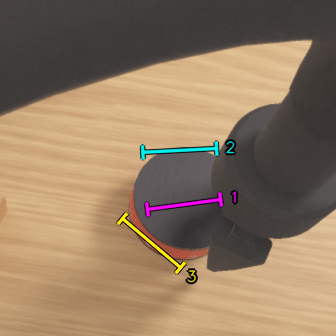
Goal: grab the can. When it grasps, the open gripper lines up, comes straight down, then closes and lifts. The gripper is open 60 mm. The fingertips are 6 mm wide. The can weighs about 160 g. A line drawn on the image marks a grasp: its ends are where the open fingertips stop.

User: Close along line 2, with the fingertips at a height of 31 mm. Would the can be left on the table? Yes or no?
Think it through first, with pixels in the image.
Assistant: Open fingertips: (142, 152) and (216, 148)
Way in: clear.
The fingers overlap it by 4 mm from their tips.
They only catch its edge, so the first finger pushes it aside.
Answer: Yes
